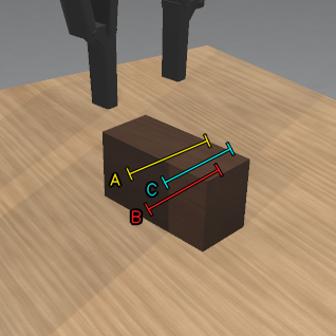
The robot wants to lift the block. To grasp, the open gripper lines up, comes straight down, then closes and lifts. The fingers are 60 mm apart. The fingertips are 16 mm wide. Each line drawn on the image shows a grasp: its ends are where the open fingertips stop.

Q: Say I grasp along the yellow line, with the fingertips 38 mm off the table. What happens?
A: It's held firmly, and lifts cleanly.
